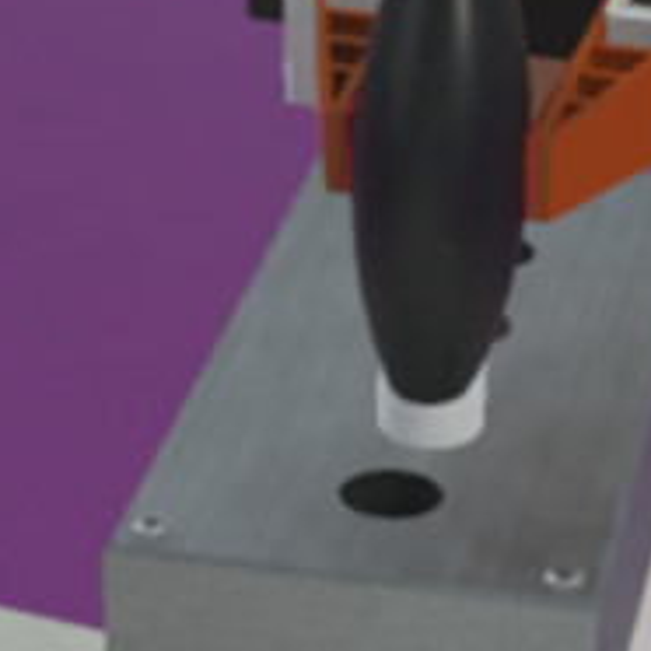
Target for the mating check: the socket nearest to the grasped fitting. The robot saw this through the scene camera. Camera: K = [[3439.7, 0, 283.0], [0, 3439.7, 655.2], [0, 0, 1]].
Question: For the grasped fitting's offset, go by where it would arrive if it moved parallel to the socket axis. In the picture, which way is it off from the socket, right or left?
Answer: right
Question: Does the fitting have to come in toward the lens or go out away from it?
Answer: out
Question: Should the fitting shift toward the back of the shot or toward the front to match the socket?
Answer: Toward the back
